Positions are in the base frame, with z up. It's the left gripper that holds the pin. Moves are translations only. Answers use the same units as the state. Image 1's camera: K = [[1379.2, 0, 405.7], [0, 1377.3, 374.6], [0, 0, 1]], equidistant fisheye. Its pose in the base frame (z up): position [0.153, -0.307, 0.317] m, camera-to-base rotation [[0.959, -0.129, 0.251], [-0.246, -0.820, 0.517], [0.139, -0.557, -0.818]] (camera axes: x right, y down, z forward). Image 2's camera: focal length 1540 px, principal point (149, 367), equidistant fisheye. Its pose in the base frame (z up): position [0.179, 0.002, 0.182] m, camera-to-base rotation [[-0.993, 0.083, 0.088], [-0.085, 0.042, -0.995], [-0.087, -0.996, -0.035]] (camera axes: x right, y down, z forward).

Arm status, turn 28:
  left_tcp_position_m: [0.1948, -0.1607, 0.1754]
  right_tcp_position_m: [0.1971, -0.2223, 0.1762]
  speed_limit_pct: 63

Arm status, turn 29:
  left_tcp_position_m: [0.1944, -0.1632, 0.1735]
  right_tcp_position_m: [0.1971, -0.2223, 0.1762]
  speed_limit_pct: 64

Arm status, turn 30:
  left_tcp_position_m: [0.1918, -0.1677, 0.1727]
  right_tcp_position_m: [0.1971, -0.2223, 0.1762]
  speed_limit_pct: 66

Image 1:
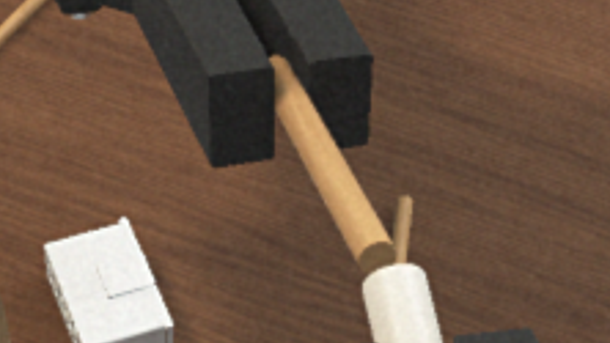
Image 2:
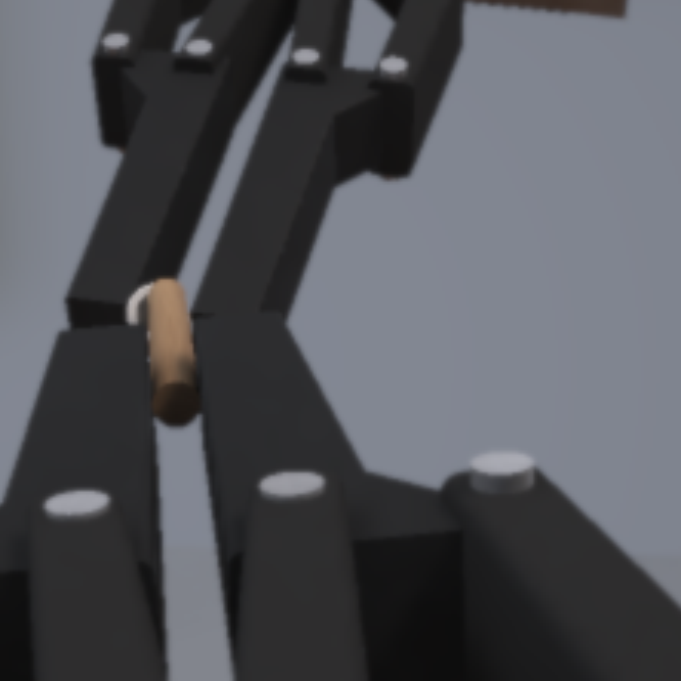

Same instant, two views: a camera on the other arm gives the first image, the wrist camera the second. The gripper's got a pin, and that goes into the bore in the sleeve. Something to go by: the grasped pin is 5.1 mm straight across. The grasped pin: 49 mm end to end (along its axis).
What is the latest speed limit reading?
66%
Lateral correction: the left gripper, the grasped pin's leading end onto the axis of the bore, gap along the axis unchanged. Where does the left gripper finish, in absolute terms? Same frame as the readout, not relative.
[0.1936, -0.1674, 0.1712]
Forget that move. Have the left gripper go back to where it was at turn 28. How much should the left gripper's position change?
[0.0030, 0.0070, 0.0027]
